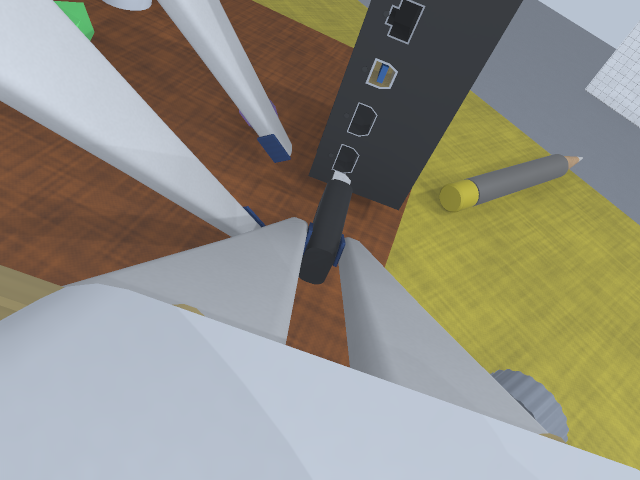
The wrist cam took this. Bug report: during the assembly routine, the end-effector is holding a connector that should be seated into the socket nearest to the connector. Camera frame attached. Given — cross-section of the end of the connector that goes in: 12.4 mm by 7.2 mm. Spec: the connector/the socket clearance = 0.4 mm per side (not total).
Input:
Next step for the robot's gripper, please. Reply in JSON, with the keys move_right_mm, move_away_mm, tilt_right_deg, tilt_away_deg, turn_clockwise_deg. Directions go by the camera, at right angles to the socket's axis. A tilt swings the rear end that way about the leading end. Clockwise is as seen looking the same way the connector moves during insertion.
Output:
{"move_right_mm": 0.0, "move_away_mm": 0.0, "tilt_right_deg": 0, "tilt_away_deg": 0, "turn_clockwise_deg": 0}
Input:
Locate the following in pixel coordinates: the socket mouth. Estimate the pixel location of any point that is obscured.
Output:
(346, 160)
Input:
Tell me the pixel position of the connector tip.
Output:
(338, 185)
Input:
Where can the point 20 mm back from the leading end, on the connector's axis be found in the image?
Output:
(329, 217)
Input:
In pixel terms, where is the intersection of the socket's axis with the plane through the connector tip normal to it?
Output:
(338, 185)
